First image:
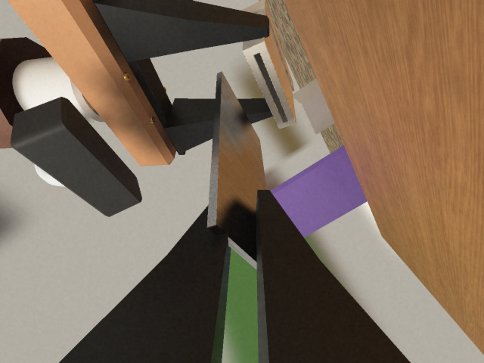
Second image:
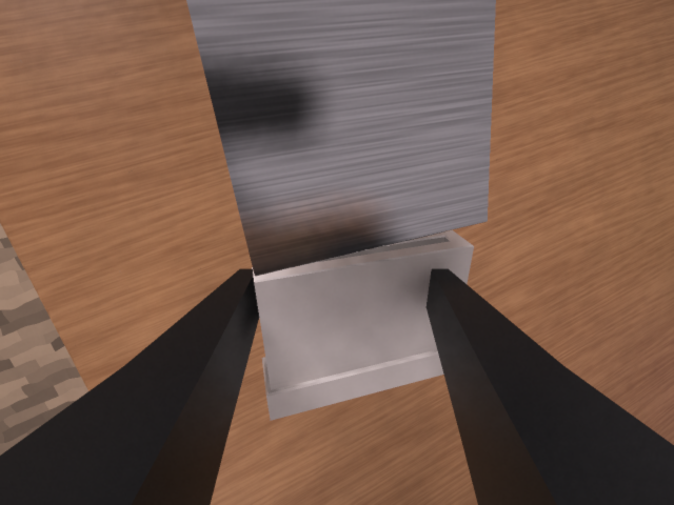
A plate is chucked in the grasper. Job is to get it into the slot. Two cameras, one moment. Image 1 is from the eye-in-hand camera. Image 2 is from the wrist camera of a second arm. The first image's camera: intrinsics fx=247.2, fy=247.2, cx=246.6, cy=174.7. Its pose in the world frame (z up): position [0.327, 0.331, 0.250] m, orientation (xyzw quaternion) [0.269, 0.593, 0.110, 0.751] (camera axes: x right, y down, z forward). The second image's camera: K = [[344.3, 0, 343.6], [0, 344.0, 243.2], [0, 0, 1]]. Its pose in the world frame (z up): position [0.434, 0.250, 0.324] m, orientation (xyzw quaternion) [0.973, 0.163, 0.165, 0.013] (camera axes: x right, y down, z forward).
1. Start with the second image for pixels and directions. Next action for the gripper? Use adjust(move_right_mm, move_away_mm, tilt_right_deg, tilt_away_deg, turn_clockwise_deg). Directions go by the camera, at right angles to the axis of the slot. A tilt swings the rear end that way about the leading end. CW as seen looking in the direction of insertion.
adjust(-3.0, 20.1, 7, -5, 0)
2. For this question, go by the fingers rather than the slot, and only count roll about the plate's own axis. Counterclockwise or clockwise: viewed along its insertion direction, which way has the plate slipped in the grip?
It has slipped counterclockwise in the grip.
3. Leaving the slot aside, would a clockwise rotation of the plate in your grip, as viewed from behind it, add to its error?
No
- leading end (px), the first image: x=240, y=110
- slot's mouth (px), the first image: x=273, y=92
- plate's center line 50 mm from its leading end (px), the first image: x=244, y=168
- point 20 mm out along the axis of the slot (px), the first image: x=274, y=113
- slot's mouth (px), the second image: x=365, y=250
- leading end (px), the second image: x=377, y=245
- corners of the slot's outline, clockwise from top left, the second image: x=270, y=262, x=444, y=235, x=450, y=240, x=271, y=268
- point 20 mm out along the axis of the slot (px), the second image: x=366, y=183
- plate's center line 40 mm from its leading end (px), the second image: x=358, y=35
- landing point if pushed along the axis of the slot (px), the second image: x=375, y=292
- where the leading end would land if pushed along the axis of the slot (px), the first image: x=241, y=97
